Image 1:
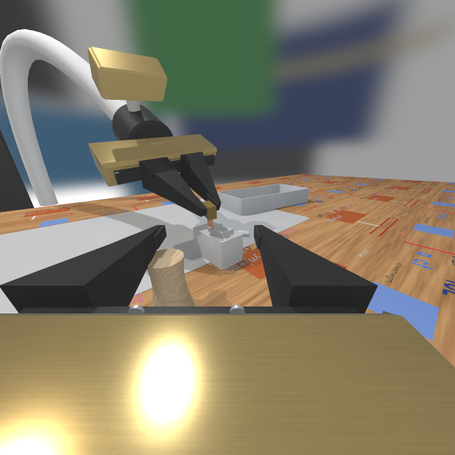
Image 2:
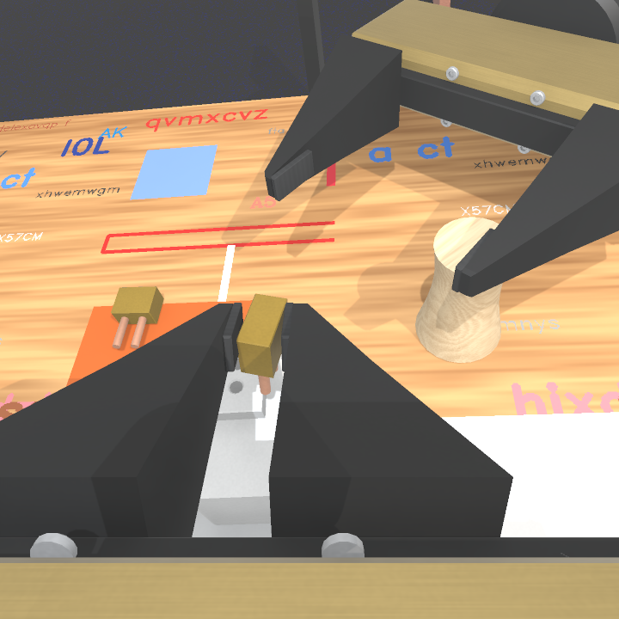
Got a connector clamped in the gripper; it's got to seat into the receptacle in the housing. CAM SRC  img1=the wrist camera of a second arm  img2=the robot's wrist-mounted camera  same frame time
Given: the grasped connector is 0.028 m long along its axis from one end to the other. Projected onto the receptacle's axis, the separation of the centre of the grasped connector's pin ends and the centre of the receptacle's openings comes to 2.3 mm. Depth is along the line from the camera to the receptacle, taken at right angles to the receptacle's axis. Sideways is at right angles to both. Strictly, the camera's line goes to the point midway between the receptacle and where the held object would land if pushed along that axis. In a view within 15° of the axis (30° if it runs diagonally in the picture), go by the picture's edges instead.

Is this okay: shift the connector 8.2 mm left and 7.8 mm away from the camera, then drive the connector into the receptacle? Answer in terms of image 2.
Not yet. Swing the connector's top 9° left and 4° toward the camera, pivoting on its tip. Twist it 13° counterclockwise, as seen from its top. Then make that move, and slide it straight in.
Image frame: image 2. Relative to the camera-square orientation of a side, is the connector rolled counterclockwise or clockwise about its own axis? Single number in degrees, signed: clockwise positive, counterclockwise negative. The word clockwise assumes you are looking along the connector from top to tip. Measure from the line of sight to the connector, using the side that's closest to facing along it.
21
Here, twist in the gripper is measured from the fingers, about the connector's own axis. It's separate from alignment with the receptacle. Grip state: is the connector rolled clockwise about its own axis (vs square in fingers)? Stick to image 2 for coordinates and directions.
Yes
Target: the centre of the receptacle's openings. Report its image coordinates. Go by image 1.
[220, 227]
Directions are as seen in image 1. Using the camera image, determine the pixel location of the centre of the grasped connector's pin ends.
[210, 227]
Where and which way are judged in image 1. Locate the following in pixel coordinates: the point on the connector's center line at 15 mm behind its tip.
[209, 215]
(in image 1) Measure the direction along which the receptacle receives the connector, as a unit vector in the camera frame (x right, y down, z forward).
[0.02, 0.93, 0.37]
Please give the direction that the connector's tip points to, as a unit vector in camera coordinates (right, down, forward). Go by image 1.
[0.03, 0.86, 0.52]
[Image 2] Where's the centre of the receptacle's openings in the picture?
[236, 374]
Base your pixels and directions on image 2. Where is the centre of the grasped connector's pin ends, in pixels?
[269, 379]
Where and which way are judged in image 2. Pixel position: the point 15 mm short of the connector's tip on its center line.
[265, 348]
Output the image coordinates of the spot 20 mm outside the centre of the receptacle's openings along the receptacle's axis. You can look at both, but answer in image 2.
[219, 340]
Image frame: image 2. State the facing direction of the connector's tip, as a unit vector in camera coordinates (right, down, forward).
[0.00, 0.67, 0.74]
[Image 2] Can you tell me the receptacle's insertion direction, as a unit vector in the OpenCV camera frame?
[0.12, 0.57, 0.81]
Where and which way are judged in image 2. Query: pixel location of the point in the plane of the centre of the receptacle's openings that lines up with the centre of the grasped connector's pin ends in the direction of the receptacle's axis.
[270, 382]
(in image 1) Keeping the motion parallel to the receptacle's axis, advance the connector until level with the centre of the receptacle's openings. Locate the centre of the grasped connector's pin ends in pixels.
[210, 229]
